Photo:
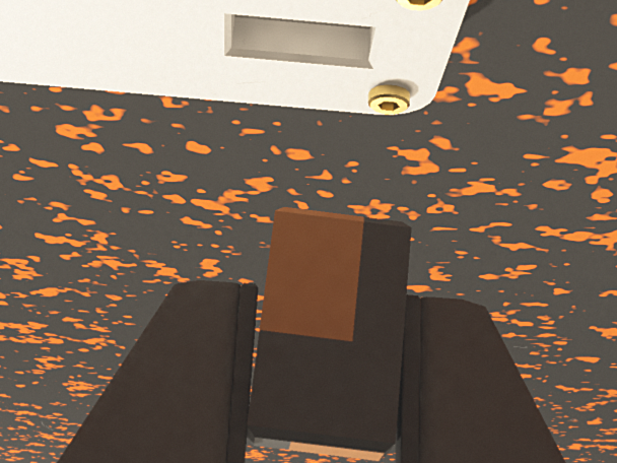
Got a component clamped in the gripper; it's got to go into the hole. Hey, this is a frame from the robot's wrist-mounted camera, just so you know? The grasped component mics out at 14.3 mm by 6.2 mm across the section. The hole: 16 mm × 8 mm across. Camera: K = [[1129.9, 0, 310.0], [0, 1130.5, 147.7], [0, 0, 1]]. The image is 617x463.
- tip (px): (341, 221)
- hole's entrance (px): (301, 42)
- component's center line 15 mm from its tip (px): (327, 359)
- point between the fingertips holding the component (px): (329, 294)
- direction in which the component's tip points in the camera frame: [0.11, -0.90, 0.42]
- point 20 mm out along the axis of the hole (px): (288, 206)
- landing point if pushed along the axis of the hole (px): (351, 53)
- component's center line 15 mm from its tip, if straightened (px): (333, 360)
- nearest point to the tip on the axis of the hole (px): (288, 211)
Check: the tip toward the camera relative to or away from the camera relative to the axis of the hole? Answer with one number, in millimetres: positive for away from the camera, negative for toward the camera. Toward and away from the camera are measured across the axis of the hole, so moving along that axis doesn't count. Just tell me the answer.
+2
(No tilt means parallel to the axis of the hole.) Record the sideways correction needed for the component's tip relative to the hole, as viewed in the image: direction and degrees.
Left, 2°
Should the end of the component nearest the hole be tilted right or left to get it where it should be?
left
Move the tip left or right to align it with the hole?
left
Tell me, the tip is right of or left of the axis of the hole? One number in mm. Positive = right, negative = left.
+6
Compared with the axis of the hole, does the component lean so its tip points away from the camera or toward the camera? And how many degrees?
0 deg
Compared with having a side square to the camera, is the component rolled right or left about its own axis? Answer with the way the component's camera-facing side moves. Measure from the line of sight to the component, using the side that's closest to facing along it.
right
